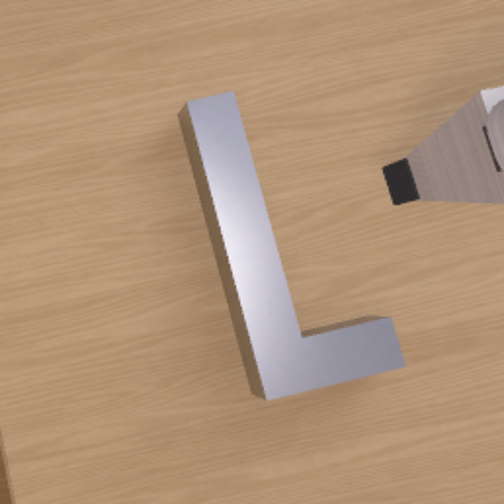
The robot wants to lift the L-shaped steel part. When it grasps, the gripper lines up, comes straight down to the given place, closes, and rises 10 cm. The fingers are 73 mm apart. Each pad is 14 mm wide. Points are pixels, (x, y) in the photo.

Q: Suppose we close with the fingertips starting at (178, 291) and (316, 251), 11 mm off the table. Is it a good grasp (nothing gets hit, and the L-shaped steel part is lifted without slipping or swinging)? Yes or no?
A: Yes
